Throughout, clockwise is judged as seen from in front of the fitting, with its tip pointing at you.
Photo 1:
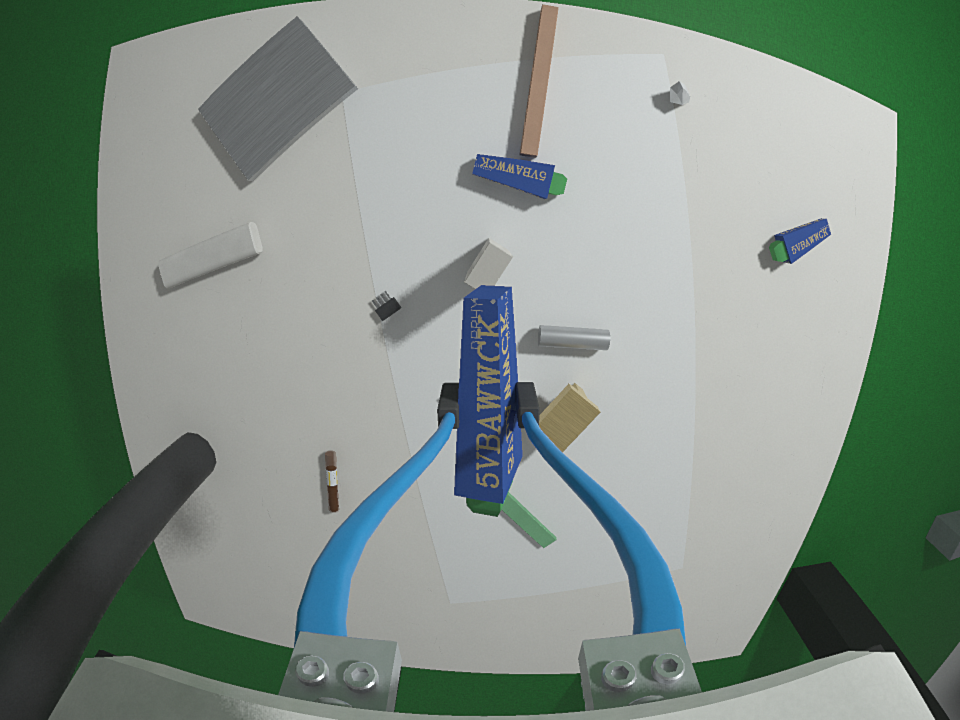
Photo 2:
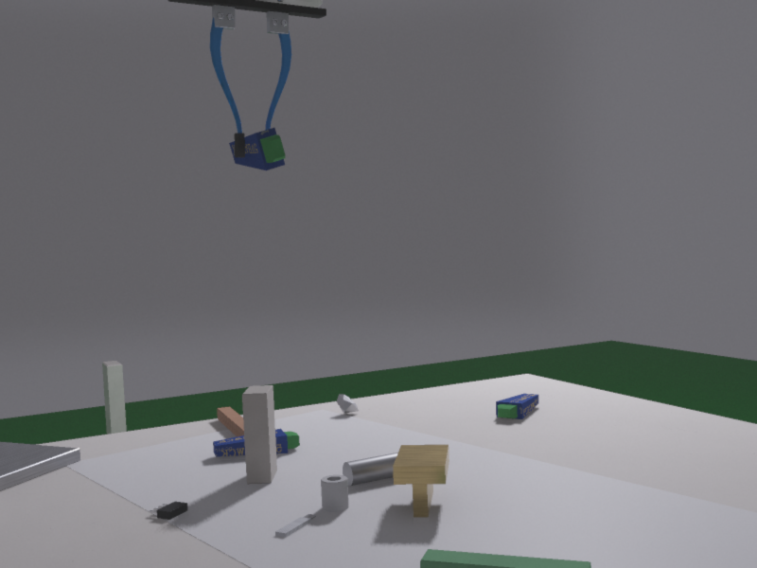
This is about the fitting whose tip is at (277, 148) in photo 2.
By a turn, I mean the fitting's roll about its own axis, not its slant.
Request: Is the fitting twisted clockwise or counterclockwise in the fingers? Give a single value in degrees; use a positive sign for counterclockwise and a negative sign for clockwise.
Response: 16.1
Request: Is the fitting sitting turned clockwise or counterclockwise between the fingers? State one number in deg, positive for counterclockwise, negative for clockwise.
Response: 16.1
